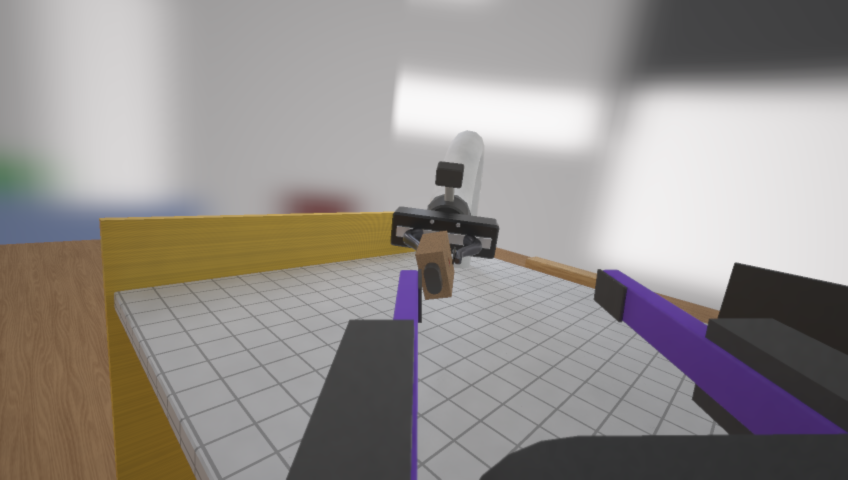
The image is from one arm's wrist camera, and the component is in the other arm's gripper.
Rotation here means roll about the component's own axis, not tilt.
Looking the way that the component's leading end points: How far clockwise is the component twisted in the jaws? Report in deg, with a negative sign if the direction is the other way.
+17
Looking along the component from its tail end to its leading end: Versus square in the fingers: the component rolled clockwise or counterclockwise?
Clockwise
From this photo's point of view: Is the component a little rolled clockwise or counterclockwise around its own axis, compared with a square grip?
Counterclockwise
